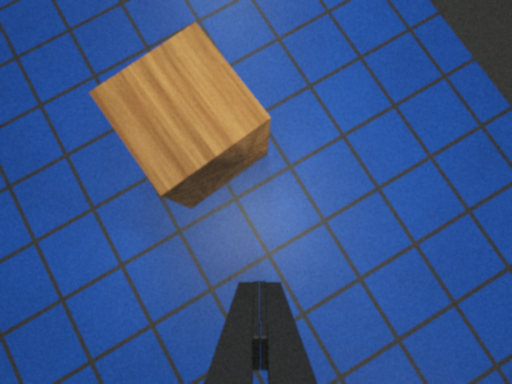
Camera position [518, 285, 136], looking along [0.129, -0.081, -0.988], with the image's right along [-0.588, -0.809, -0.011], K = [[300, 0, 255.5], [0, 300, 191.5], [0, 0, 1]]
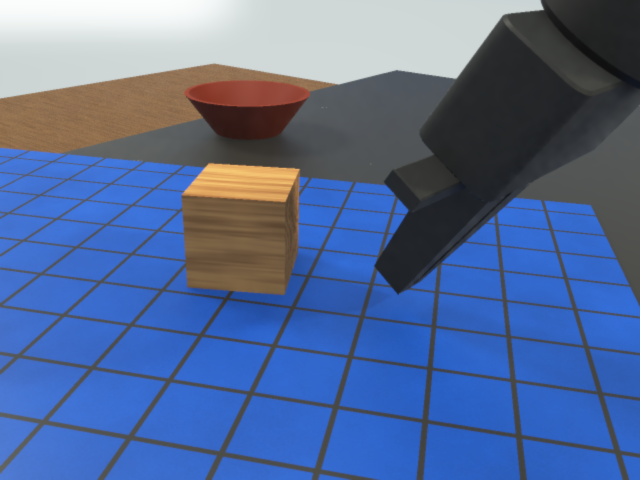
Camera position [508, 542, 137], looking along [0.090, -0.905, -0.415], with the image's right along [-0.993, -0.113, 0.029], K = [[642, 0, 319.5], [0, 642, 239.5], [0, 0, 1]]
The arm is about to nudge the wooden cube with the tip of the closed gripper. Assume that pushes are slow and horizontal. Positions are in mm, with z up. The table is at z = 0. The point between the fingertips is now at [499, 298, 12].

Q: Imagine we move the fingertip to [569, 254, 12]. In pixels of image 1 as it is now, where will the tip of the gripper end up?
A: [247, 101]

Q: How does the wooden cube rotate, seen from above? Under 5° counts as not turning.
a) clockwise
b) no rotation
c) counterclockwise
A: c

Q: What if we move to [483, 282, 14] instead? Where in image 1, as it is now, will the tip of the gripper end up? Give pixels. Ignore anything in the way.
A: [320, 307]

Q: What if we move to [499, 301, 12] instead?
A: [254, 300]

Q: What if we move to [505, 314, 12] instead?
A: [218, 307]
